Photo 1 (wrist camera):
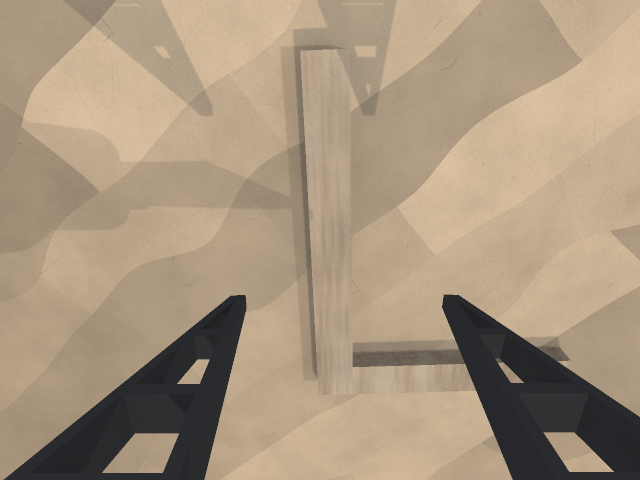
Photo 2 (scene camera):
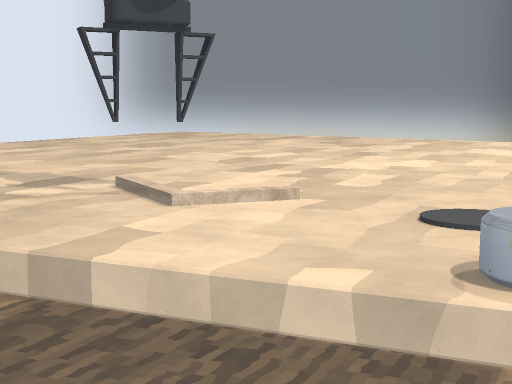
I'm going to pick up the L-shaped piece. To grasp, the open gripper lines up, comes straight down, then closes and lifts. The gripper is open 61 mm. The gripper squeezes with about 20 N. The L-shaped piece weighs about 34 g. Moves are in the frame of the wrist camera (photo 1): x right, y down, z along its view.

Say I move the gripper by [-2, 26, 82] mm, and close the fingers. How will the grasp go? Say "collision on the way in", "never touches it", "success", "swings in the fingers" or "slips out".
success
